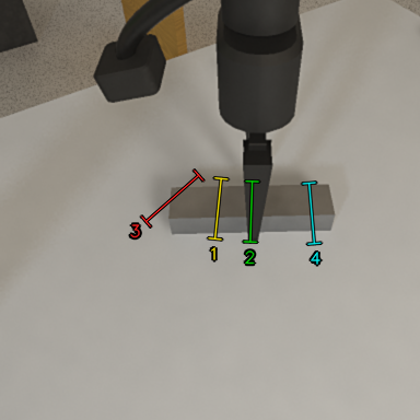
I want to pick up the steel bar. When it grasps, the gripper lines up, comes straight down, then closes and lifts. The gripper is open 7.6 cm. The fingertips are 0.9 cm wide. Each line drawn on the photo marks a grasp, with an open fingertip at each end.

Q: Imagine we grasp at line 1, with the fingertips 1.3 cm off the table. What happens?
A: It swings in the fingers, since they grip too far from its center of mass.
